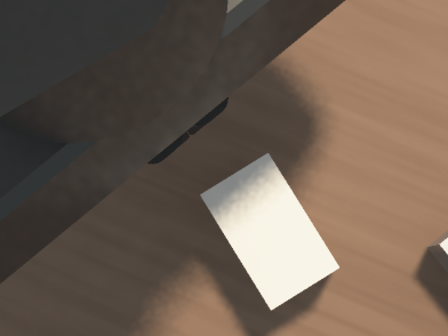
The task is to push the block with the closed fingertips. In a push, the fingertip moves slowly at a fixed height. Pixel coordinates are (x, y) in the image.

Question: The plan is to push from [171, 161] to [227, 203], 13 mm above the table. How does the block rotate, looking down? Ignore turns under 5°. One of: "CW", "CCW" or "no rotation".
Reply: no rotation
